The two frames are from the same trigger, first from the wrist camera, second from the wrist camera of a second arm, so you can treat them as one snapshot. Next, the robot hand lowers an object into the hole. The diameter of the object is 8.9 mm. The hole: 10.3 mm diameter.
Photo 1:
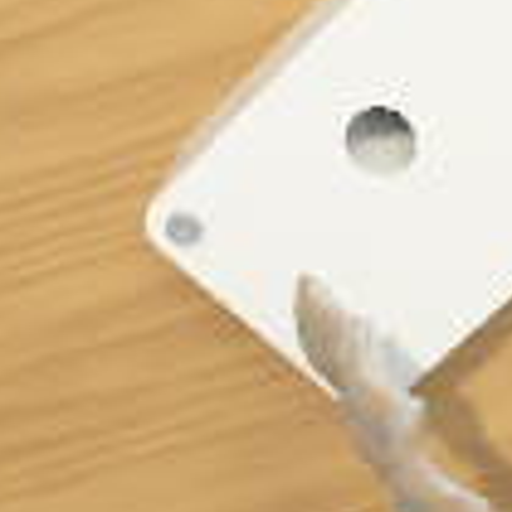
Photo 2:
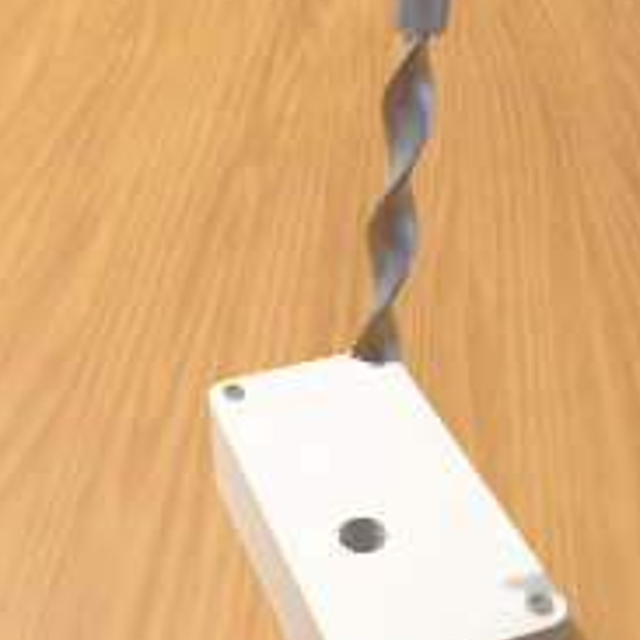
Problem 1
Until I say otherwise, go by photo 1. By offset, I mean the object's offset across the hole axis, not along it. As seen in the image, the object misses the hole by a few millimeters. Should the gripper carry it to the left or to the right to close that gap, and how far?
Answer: To the right, 2 mm

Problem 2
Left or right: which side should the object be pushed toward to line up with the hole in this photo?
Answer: right

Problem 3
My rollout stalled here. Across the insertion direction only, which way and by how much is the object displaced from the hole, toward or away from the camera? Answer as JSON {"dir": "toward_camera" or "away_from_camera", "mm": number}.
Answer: {"dir": "away_from_camera", "mm": 4}

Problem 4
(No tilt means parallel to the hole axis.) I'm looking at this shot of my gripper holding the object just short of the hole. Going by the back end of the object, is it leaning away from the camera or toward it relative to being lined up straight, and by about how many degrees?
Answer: Toward the camera, 8°
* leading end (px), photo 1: [319, 303]
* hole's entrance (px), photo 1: [381, 141]
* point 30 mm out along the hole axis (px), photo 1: [358, 225]
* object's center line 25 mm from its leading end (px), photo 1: [370, 391]
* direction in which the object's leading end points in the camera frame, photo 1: [-0.34, -0.49, 0.80]
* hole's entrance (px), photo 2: [362, 534]
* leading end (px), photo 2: [375, 359]
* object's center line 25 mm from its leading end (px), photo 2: [393, 219]
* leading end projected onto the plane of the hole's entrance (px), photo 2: [370, 549]
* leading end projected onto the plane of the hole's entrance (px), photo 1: [360, 161]
